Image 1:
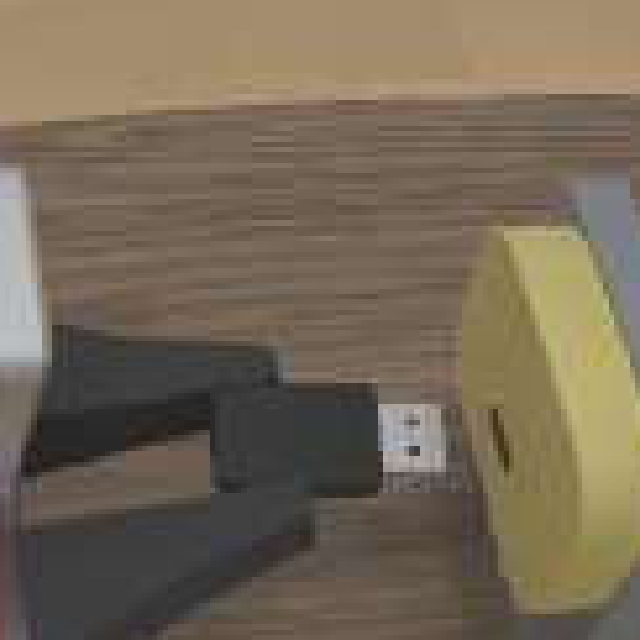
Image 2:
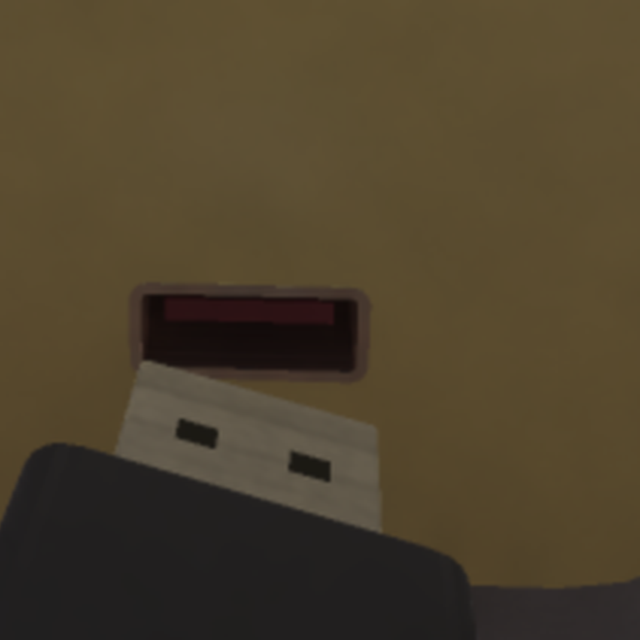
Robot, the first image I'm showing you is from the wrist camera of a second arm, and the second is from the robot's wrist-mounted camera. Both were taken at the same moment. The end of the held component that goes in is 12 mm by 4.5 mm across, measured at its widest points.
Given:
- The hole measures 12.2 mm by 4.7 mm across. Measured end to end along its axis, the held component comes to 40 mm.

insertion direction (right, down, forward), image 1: [0.99, -0.13, 0.05]
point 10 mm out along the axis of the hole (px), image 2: (247, 440)
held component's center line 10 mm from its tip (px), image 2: (233, 548)
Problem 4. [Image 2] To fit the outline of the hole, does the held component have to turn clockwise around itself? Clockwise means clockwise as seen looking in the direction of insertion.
no
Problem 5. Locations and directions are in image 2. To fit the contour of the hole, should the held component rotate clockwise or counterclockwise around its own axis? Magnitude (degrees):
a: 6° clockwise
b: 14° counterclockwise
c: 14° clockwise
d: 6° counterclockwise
b
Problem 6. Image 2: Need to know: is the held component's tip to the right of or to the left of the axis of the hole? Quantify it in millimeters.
0.0 mm
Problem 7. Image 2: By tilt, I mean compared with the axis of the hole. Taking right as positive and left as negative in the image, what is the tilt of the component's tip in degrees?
3°
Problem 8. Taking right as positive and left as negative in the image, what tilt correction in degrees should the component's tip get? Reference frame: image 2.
-3°
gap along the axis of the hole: 11.3 mm
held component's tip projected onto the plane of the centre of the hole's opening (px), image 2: (250, 309)
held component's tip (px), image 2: (248, 431)
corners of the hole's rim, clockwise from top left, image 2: (141, 292), (358, 298), (356, 372), (141, 366)
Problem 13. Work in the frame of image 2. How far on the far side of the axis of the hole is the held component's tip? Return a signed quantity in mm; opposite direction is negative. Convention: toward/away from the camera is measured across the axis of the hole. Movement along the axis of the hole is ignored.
-1.5
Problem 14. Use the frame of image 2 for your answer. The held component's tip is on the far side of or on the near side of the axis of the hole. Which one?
near side
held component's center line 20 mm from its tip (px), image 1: (328, 441)
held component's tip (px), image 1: (440, 441)
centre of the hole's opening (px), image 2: (249, 332)
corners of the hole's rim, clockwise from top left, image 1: (494, 402), (511, 462), (506, 475), (489, 415)
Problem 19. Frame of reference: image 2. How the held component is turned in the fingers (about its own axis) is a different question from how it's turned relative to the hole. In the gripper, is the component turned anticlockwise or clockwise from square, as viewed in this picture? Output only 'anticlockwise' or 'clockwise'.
clockwise
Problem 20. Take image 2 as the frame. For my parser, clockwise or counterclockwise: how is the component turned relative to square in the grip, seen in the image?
clockwise
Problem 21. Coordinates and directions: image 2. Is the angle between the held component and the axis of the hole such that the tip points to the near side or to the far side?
far side
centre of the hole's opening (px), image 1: (500, 438)
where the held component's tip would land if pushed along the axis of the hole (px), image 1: (502, 434)
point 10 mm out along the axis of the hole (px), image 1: (446, 444)
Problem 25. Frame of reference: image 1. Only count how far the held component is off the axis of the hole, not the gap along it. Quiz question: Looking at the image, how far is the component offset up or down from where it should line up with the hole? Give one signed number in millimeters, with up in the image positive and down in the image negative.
+0.7 mm
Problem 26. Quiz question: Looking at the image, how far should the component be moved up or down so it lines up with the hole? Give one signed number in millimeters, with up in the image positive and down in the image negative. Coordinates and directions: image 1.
-0.7 mm
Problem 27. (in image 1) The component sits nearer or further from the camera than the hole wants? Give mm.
Nearer, 1.3 mm.
